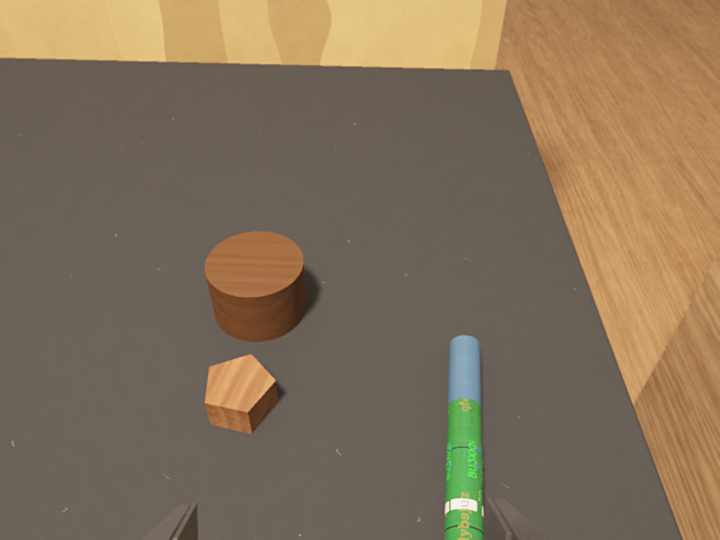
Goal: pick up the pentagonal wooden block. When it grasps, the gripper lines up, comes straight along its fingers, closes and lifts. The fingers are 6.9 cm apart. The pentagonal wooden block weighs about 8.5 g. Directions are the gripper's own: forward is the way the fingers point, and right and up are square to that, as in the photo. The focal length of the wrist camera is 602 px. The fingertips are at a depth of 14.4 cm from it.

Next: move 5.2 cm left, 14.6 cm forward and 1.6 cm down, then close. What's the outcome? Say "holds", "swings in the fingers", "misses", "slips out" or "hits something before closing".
holds

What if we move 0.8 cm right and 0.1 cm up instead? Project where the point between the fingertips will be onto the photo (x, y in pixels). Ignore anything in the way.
(376, 515)

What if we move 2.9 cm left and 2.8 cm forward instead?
(239, 475)
